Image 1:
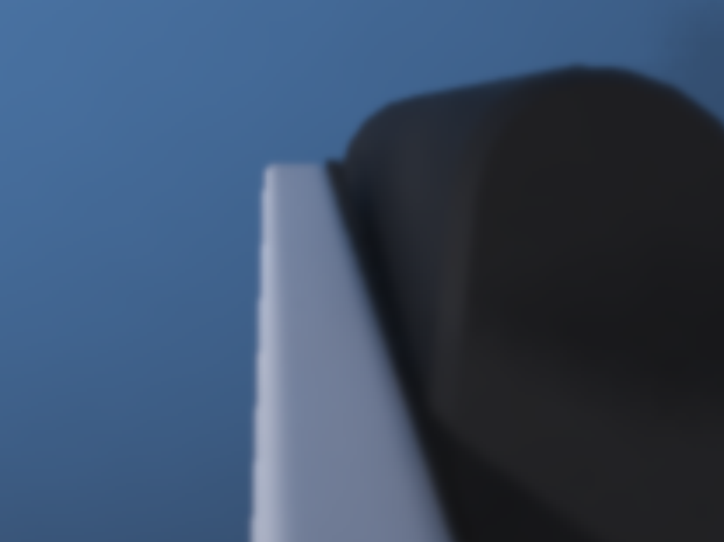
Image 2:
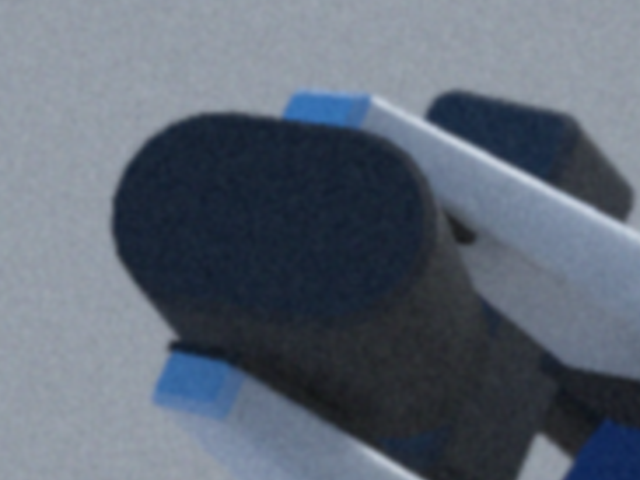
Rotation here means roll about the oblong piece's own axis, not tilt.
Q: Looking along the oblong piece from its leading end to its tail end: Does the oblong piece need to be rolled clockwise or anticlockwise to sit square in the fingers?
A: Clockwise

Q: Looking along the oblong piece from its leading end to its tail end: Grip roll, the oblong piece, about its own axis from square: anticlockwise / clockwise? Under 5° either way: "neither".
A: Anticlockwise
